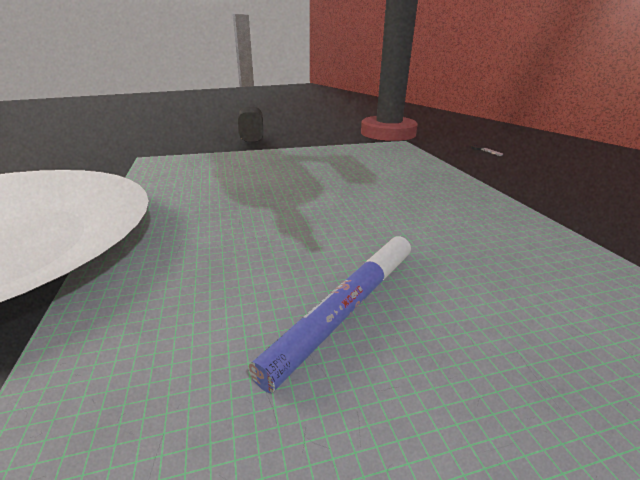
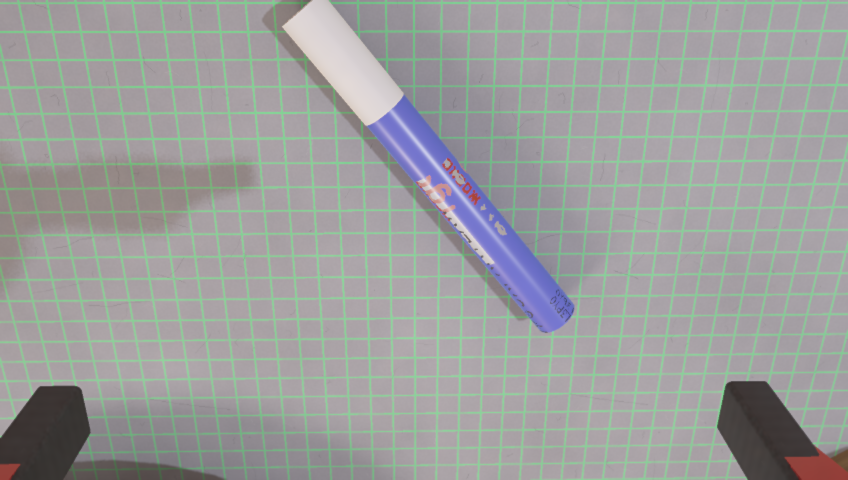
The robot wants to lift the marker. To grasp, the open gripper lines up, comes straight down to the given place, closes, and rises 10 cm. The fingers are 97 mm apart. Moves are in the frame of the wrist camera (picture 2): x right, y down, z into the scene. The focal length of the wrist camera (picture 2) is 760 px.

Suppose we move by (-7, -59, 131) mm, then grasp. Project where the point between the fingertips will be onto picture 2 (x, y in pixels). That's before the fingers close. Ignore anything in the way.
(393, 138)

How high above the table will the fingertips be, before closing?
12 mm

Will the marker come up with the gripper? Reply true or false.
false
